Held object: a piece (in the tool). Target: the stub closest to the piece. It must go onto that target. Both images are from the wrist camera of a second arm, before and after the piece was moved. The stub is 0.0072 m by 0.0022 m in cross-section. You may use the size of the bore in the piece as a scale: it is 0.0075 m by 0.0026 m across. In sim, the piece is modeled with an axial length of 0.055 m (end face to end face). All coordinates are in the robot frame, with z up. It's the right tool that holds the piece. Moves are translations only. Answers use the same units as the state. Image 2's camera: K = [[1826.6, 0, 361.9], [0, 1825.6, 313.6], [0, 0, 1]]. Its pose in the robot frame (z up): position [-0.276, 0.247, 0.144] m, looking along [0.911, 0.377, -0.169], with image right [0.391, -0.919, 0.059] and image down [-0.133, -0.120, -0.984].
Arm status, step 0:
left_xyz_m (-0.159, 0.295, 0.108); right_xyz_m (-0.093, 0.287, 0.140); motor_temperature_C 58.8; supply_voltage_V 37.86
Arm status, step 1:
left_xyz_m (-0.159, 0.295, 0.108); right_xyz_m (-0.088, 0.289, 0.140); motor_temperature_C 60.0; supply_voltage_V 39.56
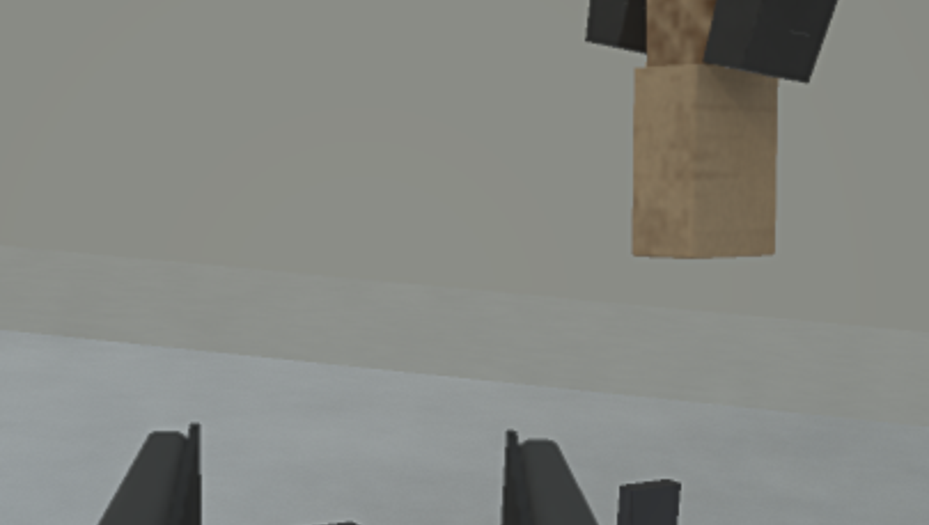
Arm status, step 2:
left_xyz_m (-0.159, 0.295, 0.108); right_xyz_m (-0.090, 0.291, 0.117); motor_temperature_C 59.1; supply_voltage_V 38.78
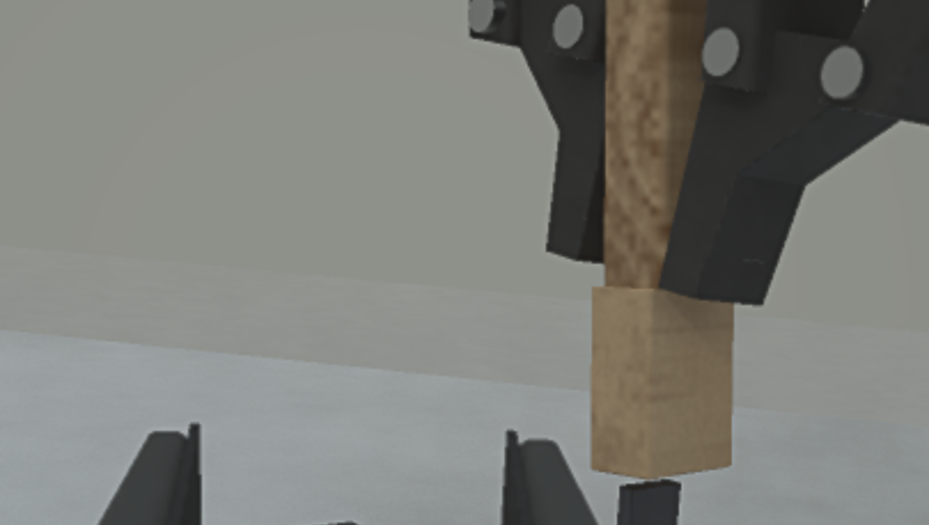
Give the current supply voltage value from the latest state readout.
38.78 V
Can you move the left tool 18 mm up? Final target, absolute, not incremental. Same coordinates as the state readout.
(-0.159, 0.295, 0.126)
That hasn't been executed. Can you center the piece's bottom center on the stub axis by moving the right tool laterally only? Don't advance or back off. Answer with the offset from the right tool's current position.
(0.001, 0.001, 0.000)
